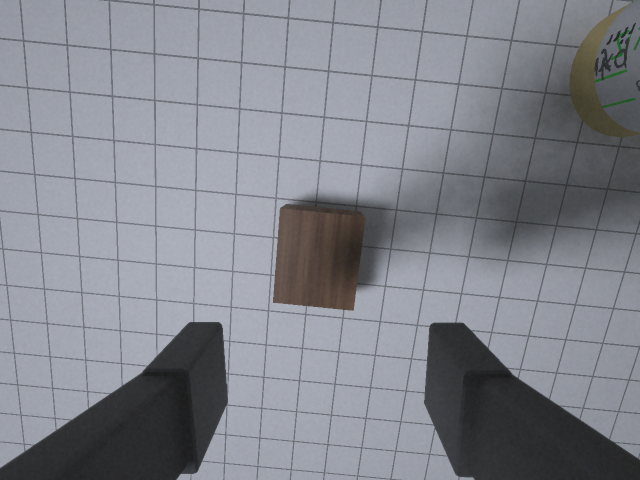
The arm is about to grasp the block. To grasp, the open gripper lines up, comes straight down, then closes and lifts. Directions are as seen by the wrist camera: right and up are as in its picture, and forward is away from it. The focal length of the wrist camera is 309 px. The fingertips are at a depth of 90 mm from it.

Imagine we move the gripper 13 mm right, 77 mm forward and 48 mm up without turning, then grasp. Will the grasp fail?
Yes
